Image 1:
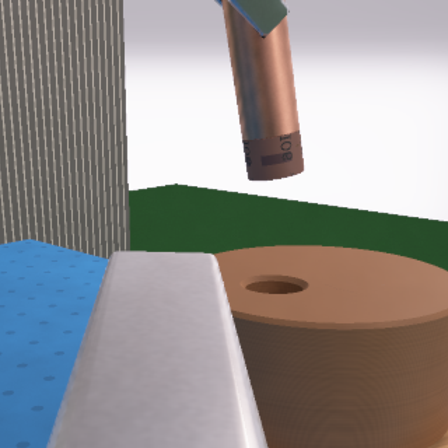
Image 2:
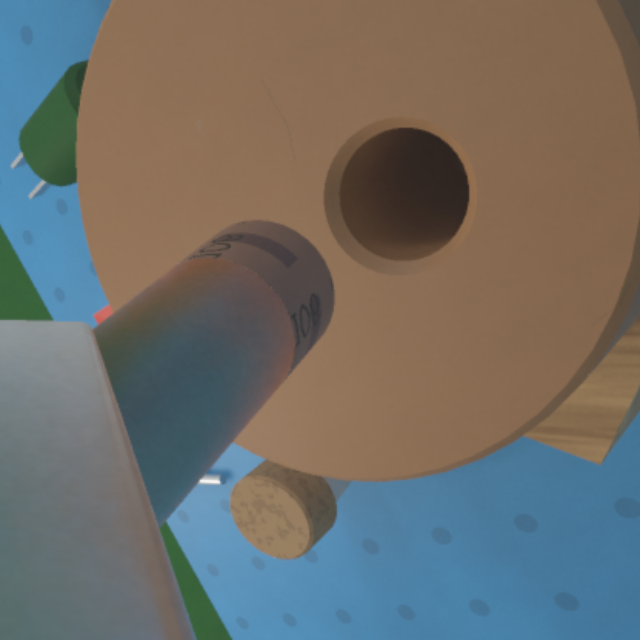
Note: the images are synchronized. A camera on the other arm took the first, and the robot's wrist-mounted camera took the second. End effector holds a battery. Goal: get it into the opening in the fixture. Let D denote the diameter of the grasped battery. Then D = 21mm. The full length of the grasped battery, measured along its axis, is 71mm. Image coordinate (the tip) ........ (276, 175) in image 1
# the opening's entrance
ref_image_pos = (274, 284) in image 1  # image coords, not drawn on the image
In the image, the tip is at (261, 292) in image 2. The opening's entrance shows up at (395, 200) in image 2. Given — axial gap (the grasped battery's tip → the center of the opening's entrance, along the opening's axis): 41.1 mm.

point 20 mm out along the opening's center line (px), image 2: (335, 235)
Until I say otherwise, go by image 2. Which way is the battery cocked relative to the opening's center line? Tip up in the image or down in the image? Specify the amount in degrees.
up, 7°
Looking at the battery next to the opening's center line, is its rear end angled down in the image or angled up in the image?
down
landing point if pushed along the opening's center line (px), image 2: (396, 211)
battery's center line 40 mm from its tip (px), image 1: (261, 60)
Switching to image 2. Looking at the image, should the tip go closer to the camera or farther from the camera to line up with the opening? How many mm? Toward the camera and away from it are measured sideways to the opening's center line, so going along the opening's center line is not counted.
closer, 0.7 mm
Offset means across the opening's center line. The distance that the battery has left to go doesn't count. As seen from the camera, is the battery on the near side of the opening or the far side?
far
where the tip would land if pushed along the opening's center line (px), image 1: (271, 282)
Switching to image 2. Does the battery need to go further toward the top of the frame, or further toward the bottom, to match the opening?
Further toward the top
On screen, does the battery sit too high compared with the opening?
No
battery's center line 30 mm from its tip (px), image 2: (160, 388)
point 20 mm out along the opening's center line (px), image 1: (276, 232)
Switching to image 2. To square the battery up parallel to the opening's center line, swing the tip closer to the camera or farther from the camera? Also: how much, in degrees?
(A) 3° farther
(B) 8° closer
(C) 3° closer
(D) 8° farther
B
